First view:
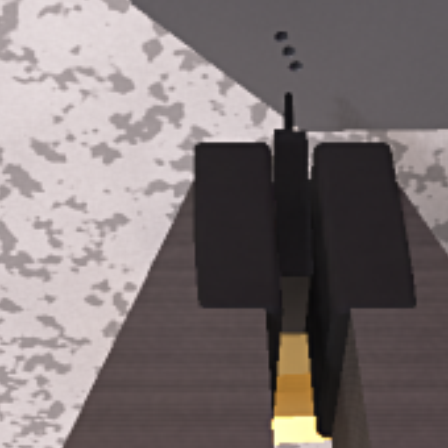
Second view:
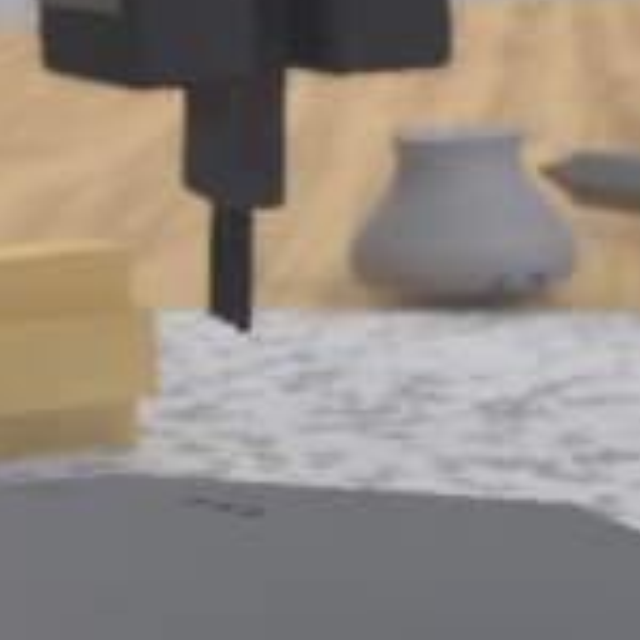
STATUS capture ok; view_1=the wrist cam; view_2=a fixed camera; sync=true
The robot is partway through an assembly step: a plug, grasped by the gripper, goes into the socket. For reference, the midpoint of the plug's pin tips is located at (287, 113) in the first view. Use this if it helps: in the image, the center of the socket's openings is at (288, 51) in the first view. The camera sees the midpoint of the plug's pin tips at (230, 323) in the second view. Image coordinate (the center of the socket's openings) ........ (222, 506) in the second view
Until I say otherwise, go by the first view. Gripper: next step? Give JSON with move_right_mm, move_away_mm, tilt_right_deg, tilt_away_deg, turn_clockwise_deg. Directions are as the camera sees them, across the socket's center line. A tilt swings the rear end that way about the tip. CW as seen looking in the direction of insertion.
{"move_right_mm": 0.9, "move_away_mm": 0.4, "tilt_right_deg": 2, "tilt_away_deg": 3, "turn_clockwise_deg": -24}
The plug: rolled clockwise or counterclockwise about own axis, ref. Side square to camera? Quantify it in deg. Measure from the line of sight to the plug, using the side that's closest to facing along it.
4° clockwise
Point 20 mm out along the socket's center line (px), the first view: (300, 169)
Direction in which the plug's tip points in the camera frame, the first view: [0.05, -0.64, 0.76]
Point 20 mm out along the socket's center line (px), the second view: (206, 184)
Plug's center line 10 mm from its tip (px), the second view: (232, 161)
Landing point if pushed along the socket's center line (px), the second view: (239, 506)
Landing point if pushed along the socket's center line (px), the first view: (281, 49)
